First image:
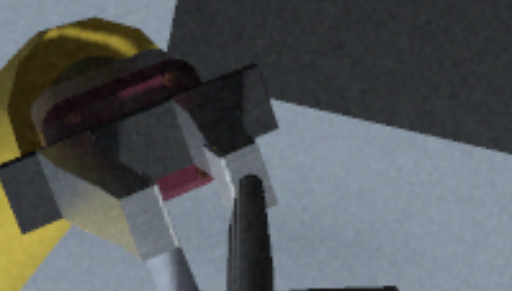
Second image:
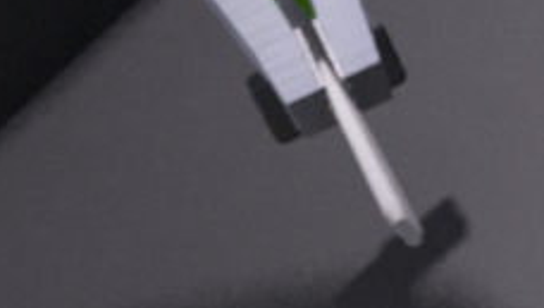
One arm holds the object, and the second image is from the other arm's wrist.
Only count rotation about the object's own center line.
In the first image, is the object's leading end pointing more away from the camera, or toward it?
away

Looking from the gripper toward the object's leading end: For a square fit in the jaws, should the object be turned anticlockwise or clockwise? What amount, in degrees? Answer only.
13° anticlockwise

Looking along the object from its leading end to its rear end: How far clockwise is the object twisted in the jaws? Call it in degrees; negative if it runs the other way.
-13

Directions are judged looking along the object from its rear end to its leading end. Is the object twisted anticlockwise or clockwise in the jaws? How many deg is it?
13° clockwise
